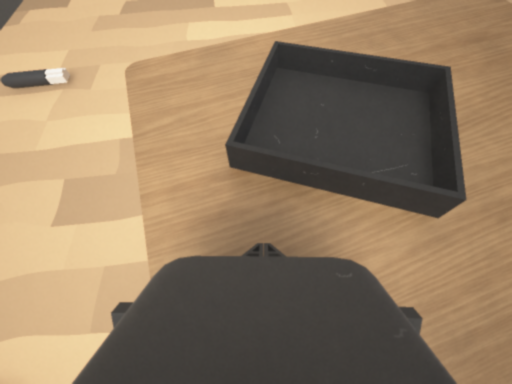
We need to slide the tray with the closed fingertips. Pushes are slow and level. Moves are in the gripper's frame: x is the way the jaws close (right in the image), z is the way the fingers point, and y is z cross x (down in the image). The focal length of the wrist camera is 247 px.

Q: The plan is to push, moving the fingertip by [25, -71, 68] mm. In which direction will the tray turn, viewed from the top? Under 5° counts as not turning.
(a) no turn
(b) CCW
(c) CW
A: c

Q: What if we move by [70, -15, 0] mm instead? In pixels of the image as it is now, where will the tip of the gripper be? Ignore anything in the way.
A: [392, 222]

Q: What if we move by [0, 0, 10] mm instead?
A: [263, 239]

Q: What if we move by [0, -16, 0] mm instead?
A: [263, 219]
